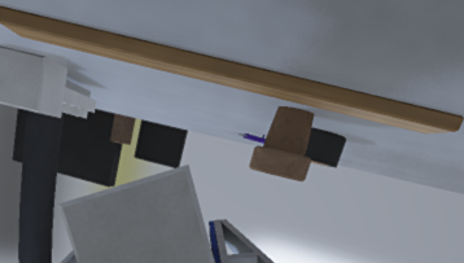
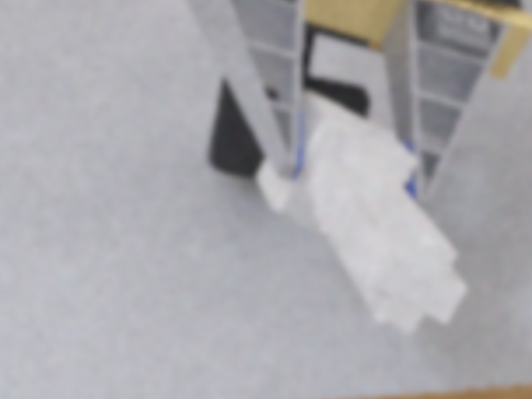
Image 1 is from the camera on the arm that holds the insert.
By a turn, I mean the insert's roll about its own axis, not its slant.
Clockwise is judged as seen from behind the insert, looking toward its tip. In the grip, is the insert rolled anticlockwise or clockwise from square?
anticlockwise

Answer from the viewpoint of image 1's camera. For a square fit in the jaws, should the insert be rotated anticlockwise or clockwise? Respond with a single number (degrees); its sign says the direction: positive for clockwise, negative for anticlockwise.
10
